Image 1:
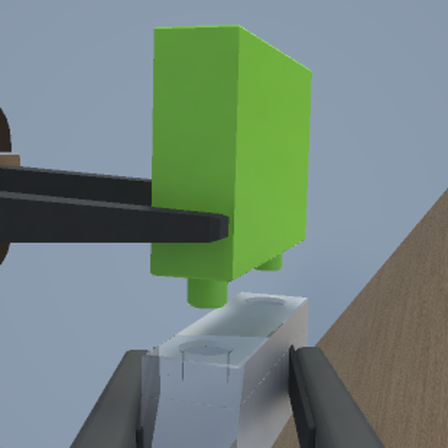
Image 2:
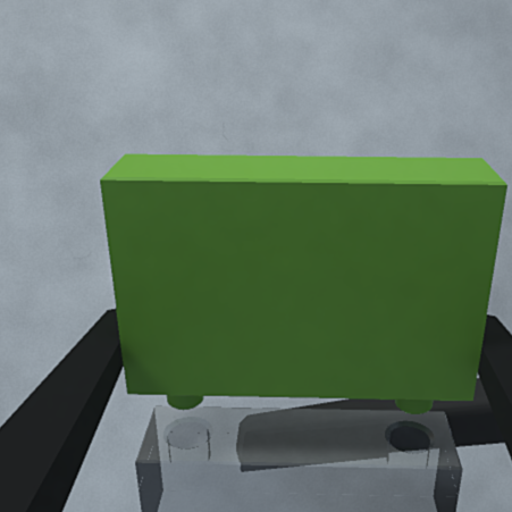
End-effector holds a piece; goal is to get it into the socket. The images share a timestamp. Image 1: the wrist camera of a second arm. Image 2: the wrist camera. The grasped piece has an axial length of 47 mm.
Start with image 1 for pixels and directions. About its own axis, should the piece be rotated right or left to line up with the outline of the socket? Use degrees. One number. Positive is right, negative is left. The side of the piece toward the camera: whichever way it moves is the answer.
0
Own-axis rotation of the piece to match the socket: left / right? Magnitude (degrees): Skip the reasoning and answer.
0 degrees
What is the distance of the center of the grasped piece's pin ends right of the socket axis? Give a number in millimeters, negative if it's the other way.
0.0
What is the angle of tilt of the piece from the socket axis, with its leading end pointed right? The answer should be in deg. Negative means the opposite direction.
0
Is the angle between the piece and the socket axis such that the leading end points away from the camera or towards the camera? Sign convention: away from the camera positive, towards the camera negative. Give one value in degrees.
0
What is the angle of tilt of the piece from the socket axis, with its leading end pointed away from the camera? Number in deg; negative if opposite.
0
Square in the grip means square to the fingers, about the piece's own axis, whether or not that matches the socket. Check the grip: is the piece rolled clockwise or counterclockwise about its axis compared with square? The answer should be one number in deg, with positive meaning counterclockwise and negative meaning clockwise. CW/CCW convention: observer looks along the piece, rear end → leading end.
0
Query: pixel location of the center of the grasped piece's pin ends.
(241, 284)
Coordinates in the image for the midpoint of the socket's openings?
(240, 321)
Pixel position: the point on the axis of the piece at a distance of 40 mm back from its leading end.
(247, 87)
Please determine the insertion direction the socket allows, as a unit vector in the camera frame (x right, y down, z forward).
[-0.02, 0.99, 0.11]
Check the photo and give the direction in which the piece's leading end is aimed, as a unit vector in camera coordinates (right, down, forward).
[-0.02, 0.99, 0.11]
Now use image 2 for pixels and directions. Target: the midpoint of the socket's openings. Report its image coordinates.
(298, 434)
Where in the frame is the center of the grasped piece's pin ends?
(299, 402)
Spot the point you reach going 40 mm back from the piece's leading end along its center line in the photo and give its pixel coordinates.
(302, 206)
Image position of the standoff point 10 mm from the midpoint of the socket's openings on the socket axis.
(299, 392)
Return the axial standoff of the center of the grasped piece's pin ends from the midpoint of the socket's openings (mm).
7.7 mm
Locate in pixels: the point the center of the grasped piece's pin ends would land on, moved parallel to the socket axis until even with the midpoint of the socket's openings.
(298, 434)
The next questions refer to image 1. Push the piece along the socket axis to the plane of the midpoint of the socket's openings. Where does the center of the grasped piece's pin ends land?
(240, 321)
